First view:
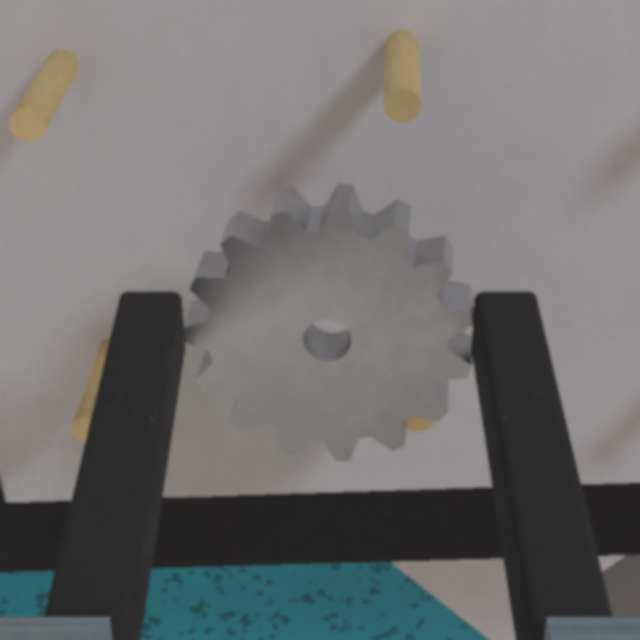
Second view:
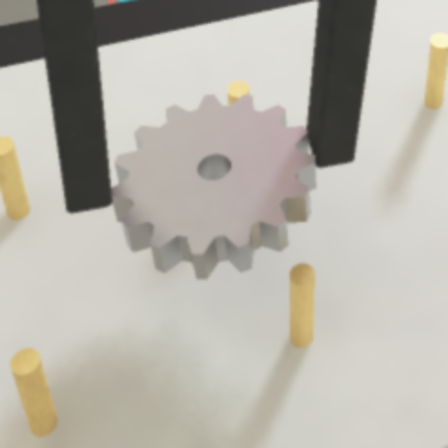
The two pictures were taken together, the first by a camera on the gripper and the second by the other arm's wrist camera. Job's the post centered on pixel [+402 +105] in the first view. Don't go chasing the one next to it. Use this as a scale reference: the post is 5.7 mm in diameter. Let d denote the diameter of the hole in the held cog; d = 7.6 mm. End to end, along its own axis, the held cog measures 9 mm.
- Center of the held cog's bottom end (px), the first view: x=332, y=312
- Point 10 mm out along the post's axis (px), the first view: x=402, y=132
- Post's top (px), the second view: x=238, y=88
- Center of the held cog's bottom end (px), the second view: x=218, y=192
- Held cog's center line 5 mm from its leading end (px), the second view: x=216, y=178
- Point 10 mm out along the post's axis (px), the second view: x=237, y=62
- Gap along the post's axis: 4.1 mm
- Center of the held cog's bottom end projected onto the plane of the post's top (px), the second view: x=218, y=203
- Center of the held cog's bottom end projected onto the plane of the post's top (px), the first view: x=333, y=299

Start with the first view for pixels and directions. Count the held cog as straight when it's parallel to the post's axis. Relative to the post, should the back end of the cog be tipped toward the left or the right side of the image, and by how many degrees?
Toward the right side, 3 degrees

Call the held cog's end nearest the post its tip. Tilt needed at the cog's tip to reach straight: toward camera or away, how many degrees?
Toward, 2°

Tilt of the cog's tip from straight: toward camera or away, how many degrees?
Away, 2°

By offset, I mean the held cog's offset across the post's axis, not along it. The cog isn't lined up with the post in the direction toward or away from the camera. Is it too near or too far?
Too far

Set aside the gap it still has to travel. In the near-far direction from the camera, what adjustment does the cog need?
Move it nearer the camera.

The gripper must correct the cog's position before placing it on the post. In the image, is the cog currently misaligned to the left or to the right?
To the left

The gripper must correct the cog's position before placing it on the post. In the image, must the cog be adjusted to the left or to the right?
To the right
